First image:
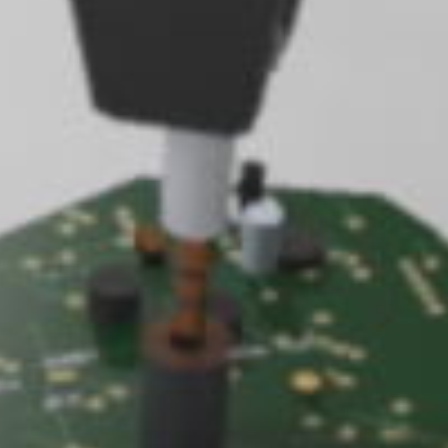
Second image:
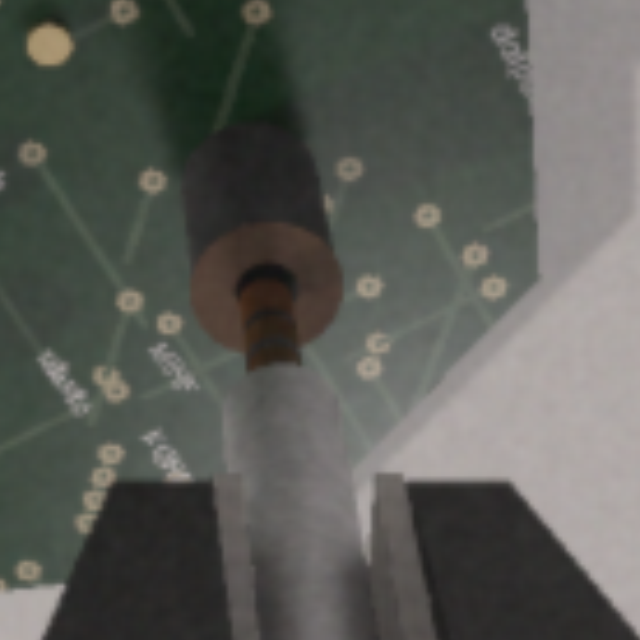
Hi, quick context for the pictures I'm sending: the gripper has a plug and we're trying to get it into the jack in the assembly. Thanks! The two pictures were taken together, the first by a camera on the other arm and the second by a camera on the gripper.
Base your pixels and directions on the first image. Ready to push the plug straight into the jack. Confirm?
Yes. It's lined up and straight, so push it straight in.
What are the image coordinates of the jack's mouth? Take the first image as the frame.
(187, 341)
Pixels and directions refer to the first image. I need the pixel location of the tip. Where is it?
(189, 330)
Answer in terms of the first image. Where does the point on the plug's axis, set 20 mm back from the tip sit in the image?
(198, 169)
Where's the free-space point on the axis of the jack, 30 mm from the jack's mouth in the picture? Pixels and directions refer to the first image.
(200, 96)
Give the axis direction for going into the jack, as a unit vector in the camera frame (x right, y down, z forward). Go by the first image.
[-0.01, 0.71, 0.71]
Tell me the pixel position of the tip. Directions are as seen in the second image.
(265, 298)
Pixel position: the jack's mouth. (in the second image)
(266, 290)
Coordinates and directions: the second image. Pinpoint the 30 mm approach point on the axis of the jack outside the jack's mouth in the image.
(309, 557)
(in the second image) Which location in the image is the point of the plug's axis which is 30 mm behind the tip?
(301, 569)
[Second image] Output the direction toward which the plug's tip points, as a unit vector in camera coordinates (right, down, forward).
[0.00, -0.53, 0.85]
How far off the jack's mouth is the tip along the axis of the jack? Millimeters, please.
1 mm
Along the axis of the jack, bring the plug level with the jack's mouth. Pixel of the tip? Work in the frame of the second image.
(263, 288)
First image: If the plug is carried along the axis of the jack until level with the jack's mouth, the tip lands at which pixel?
(188, 340)
